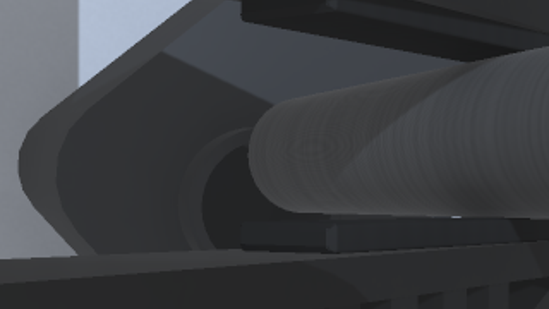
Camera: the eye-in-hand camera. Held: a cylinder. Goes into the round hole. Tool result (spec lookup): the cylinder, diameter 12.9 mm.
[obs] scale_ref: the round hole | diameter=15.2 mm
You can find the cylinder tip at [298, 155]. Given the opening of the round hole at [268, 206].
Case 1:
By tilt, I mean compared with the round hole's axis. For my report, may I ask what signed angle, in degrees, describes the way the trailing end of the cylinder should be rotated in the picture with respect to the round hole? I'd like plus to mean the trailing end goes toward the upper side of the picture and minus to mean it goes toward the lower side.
-3°
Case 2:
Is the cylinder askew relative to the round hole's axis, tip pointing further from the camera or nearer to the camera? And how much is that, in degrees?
4° nearer
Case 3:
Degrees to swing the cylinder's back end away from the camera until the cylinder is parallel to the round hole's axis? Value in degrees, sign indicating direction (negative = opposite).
-4
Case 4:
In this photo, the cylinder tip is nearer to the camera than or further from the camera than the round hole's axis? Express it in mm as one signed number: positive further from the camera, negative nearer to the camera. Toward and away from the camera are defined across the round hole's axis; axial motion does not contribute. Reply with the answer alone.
+2
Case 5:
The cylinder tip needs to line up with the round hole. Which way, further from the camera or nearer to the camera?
Nearer
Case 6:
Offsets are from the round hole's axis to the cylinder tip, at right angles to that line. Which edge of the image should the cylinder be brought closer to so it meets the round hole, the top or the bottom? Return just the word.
bottom
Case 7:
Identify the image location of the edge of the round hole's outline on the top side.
[275, 140]
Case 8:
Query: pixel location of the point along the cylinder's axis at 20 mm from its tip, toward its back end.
[375, 149]
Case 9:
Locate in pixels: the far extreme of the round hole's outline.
[331, 212]
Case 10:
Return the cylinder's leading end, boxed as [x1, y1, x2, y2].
[255, 110, 340, 201]
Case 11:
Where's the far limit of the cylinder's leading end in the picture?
[340, 161]
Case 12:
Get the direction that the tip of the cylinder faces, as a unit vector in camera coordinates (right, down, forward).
[-0.51, 0.00, 0.86]
